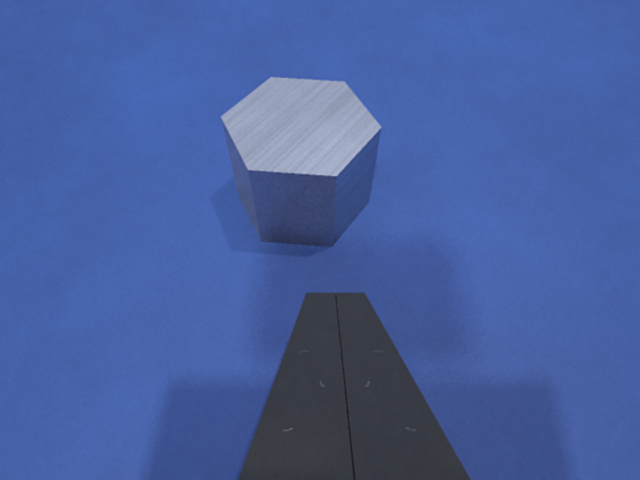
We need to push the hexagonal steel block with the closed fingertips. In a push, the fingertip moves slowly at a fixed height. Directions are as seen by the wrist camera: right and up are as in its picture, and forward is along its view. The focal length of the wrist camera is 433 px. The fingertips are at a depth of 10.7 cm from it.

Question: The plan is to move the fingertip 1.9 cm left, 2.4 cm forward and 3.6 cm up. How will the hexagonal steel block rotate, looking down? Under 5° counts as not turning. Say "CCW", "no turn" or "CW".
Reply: CW

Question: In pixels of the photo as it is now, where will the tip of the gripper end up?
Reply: (268, 173)

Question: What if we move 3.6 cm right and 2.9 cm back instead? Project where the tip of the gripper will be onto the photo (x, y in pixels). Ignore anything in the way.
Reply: (538, 326)

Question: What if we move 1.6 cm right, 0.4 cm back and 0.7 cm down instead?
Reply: (404, 334)

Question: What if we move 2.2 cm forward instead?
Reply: (332, 292)

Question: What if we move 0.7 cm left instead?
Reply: (306, 302)

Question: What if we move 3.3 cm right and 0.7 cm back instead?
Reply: (479, 307)
